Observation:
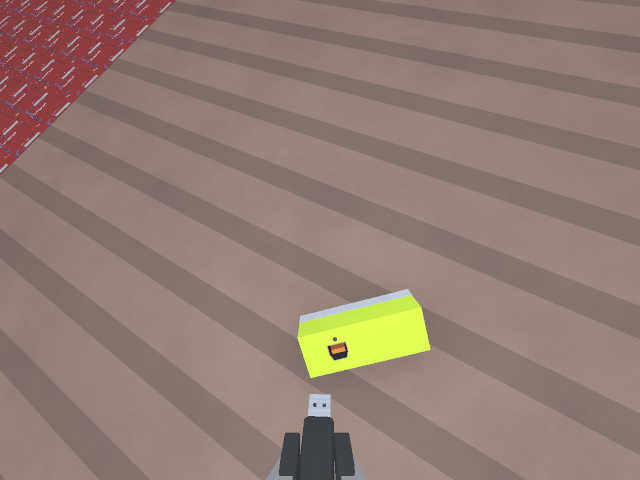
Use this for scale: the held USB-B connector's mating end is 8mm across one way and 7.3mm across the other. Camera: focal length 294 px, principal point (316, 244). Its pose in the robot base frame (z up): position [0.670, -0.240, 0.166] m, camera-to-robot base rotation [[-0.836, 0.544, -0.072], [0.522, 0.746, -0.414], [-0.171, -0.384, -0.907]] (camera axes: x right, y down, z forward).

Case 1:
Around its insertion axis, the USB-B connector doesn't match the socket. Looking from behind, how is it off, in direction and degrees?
Clockwise by 15.6°

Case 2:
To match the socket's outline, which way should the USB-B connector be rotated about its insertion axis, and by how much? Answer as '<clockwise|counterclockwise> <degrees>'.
counterclockwise 15.6

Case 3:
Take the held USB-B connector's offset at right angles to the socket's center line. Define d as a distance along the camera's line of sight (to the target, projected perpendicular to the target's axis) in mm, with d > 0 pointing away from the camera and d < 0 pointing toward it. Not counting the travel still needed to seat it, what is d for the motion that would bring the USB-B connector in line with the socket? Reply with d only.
-4.7

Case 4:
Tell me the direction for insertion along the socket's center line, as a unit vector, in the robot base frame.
[-0.20, -0.57, -0.80]

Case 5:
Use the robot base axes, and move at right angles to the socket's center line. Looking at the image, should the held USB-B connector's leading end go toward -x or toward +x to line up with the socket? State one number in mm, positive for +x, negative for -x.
-9.9

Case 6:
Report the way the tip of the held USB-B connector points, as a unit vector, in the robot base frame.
[-0.24, -0.55, -0.80]

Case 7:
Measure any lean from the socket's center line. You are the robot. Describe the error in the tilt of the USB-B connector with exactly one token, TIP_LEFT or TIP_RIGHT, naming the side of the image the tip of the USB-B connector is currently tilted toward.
TIP_RIGHT

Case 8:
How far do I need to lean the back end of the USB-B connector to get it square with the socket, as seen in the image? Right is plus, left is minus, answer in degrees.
2.1°

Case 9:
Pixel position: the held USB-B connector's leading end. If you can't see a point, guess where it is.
(320, 401)

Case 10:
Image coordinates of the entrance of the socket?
(338, 351)

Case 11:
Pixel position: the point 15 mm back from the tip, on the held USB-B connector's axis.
(318, 434)

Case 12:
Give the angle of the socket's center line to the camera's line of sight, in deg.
33.3 degrees

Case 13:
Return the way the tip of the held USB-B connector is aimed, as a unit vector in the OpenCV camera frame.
[0.05, -0.24, 0.97]

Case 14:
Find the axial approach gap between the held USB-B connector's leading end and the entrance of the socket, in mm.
26.1 mm

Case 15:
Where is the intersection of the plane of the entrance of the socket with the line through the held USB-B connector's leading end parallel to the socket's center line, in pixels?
(320, 361)

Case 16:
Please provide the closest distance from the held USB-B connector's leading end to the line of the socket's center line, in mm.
10.1 mm

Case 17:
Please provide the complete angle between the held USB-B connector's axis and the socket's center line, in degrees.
2.1 degrees
